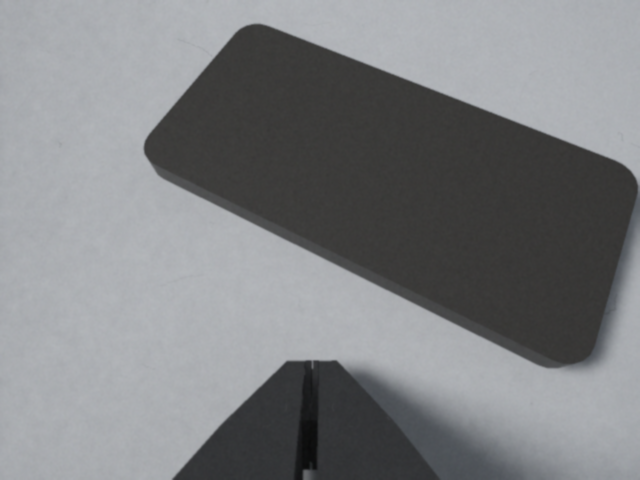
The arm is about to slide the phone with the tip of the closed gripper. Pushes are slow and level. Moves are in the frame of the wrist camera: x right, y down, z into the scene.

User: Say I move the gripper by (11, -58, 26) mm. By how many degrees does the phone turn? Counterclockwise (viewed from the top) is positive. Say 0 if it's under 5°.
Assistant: -9

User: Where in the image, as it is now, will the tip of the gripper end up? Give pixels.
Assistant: (344, 191)

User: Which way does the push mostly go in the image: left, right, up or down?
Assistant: up

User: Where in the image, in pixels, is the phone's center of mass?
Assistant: (382, 169)

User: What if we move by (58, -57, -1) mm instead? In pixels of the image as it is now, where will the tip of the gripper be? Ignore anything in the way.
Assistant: (513, 186)
